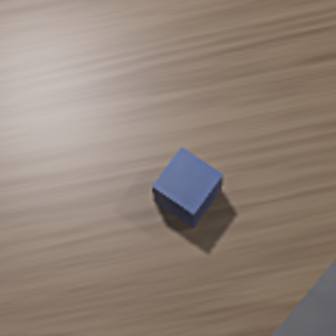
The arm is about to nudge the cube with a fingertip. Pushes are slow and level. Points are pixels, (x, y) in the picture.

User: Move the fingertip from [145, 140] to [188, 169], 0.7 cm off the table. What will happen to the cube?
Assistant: It slides, and turns clockwise by about 60° (seen from above).
